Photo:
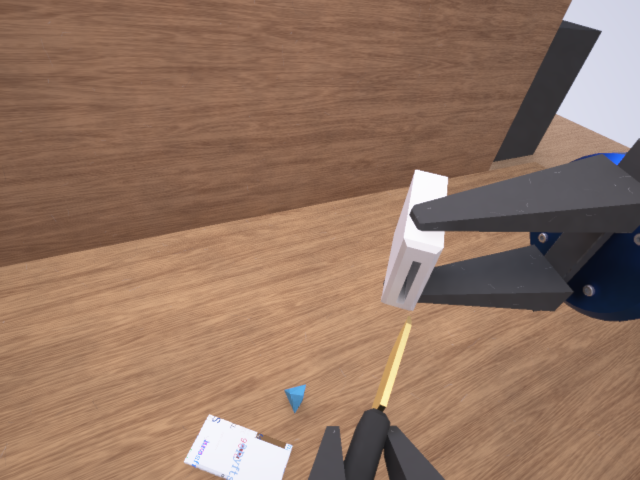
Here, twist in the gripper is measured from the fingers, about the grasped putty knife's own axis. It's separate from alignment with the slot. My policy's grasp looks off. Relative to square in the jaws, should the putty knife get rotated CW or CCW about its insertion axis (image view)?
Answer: CCW
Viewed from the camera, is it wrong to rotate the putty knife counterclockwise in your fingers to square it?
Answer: No
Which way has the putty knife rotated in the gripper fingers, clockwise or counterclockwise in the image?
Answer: Clockwise
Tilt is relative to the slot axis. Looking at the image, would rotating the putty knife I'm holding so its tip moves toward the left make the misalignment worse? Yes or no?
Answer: No
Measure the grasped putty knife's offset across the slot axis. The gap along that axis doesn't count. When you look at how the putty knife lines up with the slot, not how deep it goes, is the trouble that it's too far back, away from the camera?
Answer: Yes
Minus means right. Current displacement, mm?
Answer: -1.1 mm
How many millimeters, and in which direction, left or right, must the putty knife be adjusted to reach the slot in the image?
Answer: 1.1 mm, left
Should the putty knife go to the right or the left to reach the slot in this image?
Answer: The left
